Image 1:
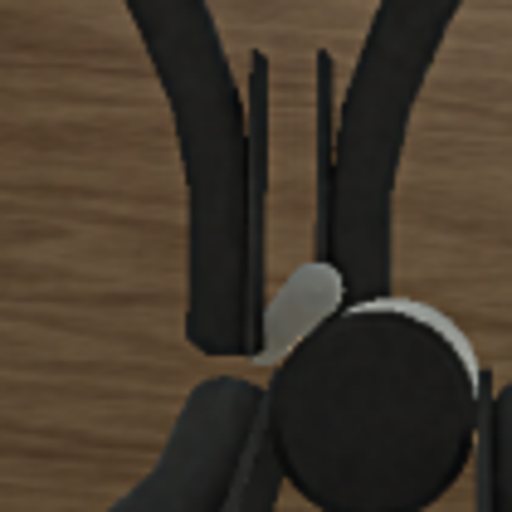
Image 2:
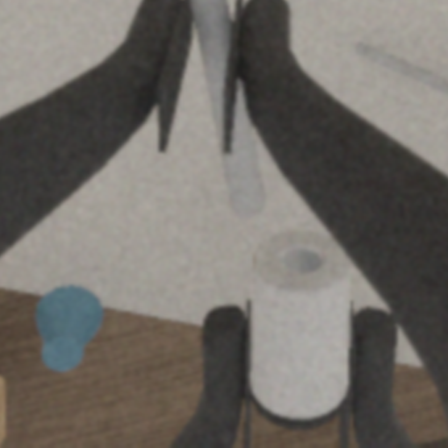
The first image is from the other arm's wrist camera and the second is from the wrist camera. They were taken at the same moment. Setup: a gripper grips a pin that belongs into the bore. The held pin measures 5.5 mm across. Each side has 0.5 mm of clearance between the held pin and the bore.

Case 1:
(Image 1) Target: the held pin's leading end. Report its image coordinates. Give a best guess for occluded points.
(318, 286)

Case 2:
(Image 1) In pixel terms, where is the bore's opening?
(392, 388)

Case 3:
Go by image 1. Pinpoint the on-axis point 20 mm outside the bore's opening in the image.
(403, 371)

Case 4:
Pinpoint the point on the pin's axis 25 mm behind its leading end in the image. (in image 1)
(292, 313)

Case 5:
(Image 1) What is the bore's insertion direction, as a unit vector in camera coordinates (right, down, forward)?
[0.00, -0.12, -0.99]

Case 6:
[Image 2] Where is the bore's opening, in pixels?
(302, 258)

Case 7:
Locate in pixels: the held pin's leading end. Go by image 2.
(251, 215)

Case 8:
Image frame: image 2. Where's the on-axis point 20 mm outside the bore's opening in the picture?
(304, 143)

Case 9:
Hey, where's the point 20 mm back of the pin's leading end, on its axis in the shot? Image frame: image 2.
(225, 86)

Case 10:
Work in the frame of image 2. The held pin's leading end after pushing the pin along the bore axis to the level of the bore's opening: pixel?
(250, 293)

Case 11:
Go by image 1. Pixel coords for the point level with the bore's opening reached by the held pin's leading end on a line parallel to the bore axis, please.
(303, 290)

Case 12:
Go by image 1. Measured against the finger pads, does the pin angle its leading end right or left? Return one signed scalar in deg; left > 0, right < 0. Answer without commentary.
-12

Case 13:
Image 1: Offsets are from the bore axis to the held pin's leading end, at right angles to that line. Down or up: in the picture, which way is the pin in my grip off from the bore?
up

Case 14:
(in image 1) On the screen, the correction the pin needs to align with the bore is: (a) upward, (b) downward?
(b) downward

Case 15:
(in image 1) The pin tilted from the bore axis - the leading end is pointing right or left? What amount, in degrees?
12° right

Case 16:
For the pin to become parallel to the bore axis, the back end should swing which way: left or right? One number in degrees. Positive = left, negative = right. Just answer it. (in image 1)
-12

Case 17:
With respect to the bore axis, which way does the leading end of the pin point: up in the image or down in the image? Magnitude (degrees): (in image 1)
9° up

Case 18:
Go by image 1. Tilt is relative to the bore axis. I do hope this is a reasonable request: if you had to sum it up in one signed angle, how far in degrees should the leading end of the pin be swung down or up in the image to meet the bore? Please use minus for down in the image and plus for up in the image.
-9°

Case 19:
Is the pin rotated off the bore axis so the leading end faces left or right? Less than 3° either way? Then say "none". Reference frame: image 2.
Right

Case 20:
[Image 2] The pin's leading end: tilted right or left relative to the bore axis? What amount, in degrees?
12° right
